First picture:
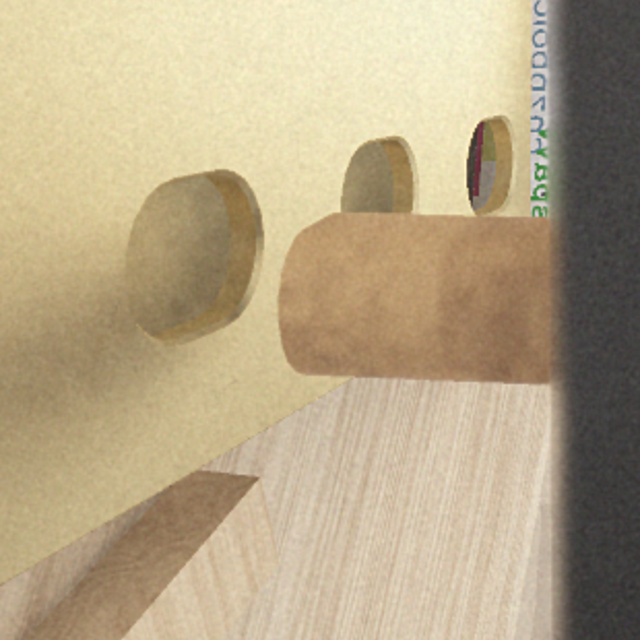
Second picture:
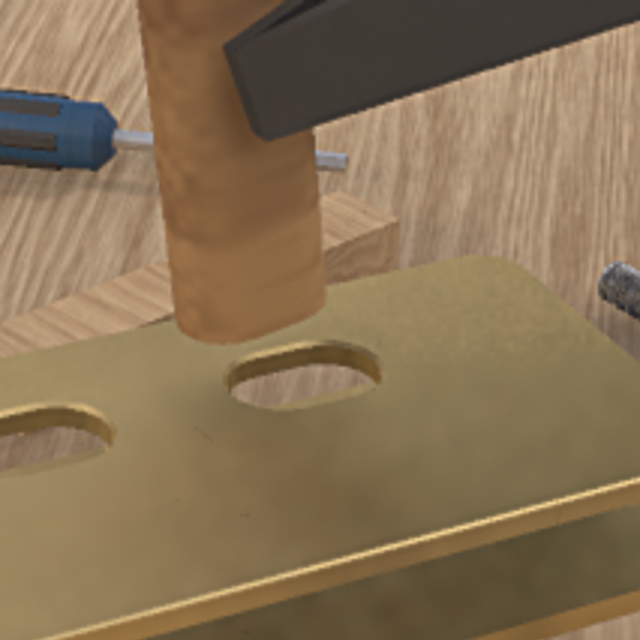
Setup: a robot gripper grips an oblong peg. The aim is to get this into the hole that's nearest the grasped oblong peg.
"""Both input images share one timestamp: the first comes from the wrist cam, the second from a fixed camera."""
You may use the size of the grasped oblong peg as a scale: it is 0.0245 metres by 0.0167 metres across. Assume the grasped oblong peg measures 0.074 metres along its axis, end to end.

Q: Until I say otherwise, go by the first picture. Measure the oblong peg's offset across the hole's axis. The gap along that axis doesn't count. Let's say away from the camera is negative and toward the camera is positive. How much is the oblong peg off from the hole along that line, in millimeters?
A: -8 mm
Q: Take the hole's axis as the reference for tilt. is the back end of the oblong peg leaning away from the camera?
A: yes
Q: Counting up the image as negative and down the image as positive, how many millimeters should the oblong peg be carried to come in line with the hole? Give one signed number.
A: -3 mm
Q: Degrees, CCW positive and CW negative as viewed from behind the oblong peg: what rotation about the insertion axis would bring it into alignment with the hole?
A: -4°
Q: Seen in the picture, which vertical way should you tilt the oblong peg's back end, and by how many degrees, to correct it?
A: Down, 2°
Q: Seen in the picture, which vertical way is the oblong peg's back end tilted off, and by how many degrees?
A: Up, 2°
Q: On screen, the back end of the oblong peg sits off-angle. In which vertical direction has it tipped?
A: Up
